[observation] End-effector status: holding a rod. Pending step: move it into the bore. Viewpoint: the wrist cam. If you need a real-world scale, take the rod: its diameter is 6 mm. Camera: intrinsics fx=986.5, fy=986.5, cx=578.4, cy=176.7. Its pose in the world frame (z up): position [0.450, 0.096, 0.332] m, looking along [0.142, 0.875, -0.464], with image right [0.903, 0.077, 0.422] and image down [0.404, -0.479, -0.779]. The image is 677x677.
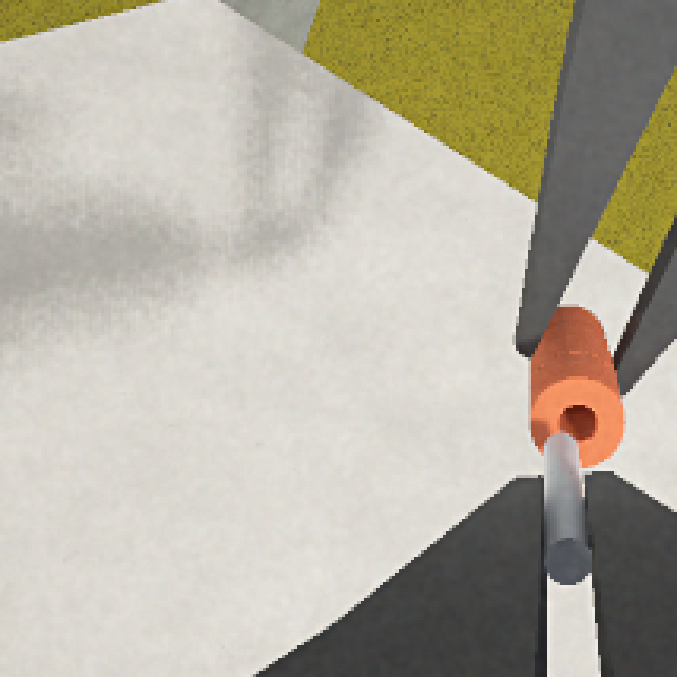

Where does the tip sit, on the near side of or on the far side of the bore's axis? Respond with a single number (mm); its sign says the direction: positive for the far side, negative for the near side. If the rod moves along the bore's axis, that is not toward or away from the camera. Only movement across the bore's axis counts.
1

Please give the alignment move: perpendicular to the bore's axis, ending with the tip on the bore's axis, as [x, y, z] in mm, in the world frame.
[2.7, 0.7, 2.0]

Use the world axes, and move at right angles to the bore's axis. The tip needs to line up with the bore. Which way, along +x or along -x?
+x

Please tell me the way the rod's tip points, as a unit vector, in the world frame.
[0.11, 0.87, -0.47]

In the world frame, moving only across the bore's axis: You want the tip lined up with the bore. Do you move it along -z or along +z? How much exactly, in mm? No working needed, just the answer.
2 mm +z

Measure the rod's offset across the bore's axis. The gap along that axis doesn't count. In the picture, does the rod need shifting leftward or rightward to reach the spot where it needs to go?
It needs shifting rightward.

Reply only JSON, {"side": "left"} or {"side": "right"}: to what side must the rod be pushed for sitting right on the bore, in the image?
{"side": "right"}

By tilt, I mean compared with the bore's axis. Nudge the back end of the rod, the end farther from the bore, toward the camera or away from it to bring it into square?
Away from it

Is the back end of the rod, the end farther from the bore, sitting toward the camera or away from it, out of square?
Toward the camera

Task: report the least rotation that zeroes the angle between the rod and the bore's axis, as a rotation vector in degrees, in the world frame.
[7, 1, 4]
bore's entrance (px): (577, 423)
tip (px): (561, 449)
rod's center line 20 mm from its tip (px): (563, 485)
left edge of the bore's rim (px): (558, 425)
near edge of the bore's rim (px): (576, 405)
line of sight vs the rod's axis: 15.9 degrees
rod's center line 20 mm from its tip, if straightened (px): (564, 503)
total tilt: 8.1 degrees
